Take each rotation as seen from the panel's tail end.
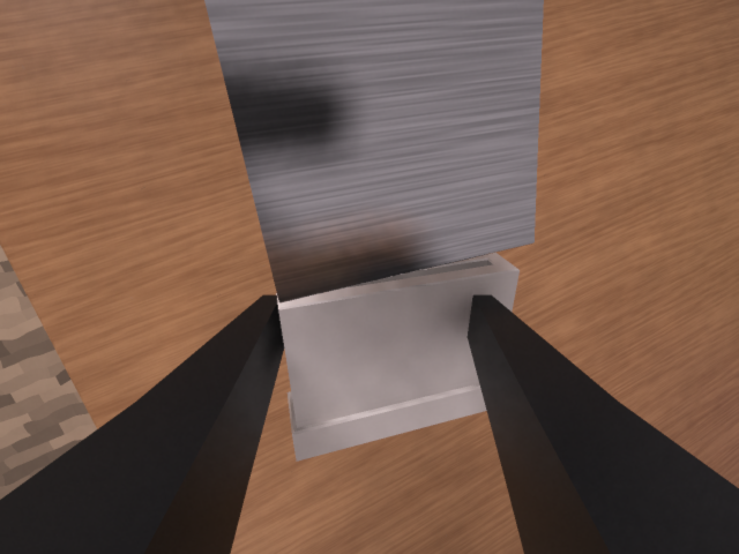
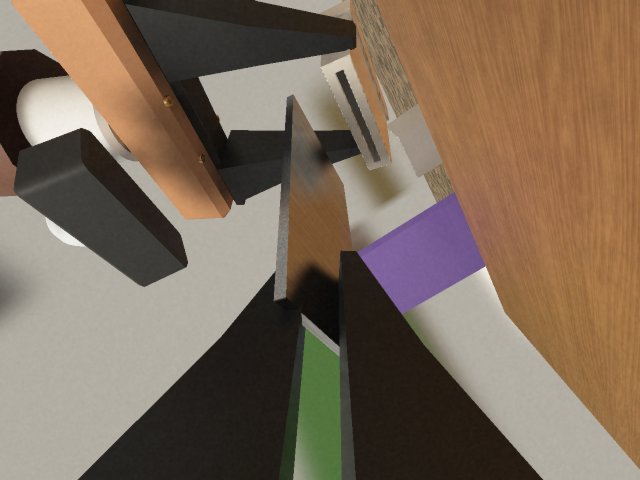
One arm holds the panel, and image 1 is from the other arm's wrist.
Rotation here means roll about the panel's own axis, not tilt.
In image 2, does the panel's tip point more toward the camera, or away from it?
Away
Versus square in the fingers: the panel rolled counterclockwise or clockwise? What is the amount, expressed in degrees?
26° counterclockwise
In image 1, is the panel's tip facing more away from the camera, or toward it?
Away
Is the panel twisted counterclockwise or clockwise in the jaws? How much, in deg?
26° counterclockwise
